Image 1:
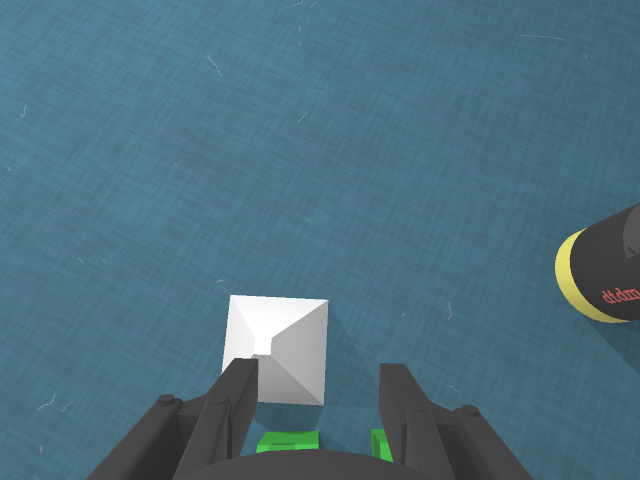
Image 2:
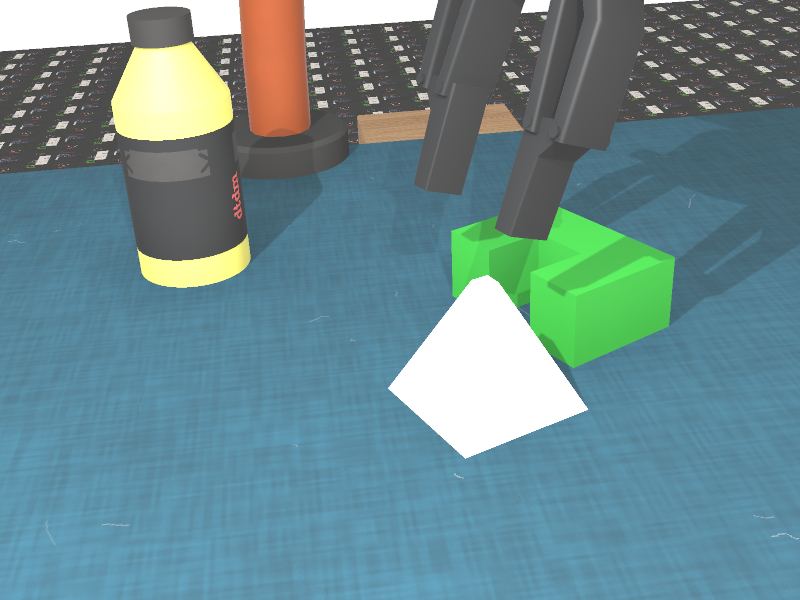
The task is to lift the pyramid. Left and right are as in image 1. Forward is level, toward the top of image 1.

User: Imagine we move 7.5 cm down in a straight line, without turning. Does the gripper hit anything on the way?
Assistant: Yes
